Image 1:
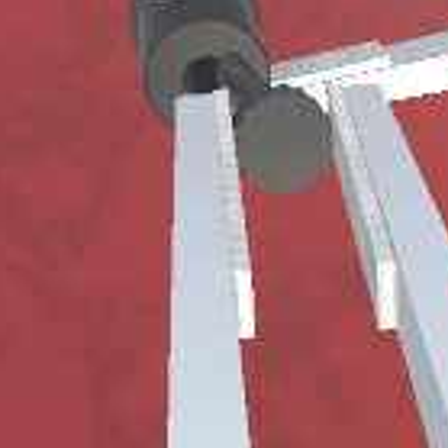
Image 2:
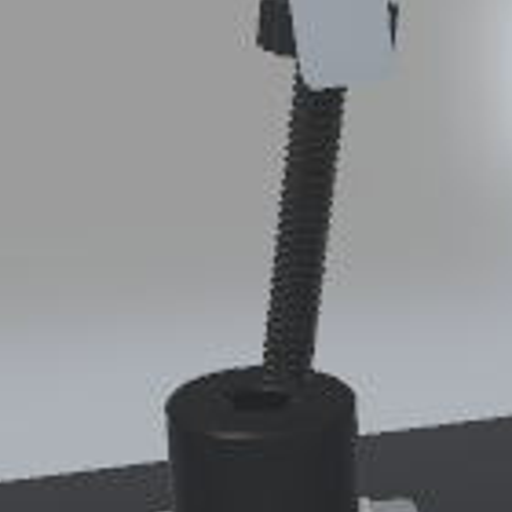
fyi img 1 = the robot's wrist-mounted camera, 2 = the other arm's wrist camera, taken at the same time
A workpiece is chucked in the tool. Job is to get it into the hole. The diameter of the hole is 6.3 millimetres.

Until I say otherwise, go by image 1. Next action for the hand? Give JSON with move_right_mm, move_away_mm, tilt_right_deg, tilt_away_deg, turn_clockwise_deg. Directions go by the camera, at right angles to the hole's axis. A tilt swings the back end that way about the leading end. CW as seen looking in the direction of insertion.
{"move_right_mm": -3.8, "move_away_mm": 2.0, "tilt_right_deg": -5, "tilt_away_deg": 8, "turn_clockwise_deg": 0}
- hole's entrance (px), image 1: x=207, y=79
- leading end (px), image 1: x=231, y=67
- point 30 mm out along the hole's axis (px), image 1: x=228, y=175
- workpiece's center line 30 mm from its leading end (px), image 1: x=273, y=126
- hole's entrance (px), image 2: x=260, y=397
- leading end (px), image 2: x=285, y=383
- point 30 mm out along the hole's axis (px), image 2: x=244, y=98
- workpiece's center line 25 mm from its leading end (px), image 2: x=314, y=133
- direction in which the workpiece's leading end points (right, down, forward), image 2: [-0.07, 0.93, 0.35]
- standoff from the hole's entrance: 2.8 mm
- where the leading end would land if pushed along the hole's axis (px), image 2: x=286, y=410
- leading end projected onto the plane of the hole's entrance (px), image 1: x=229, y=60
